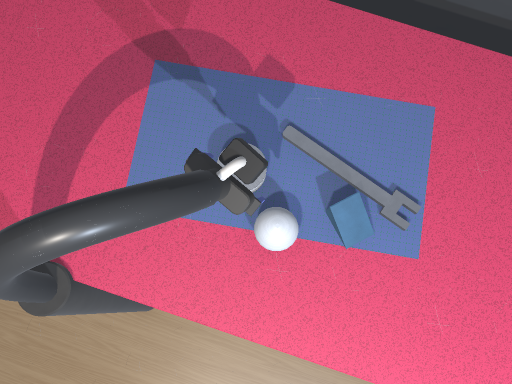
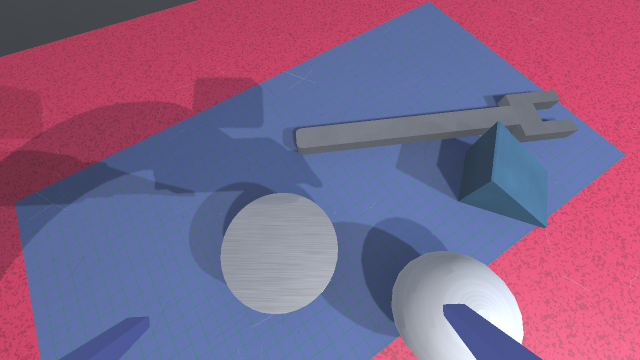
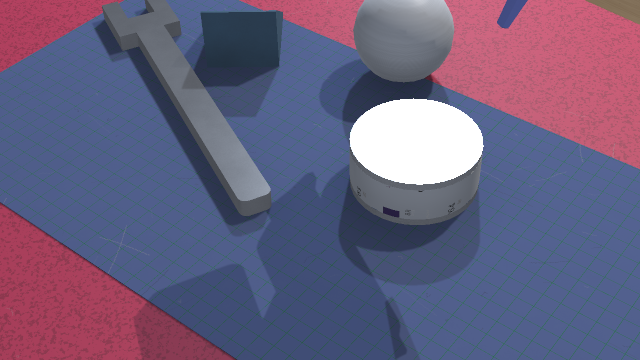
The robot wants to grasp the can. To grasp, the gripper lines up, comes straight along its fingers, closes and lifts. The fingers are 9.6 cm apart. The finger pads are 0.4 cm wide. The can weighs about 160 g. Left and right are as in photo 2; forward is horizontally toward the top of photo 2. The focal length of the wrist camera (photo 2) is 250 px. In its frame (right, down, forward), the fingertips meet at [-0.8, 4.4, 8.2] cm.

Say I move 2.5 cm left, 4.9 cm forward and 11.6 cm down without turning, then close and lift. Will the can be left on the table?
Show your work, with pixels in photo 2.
Open fingertips: [225, 234] and [341, 229]
Their height above the table: 1.3 cm
Way in: clear.
The fingers overlap it by 2.5 cm from their tips.
Width at the pads: 8.4 cm
Once gripped, the pads press on it head-on.
Weight: about 160 g
Center of mass: [283, 250]
The pads can hold that.
Answer: No.
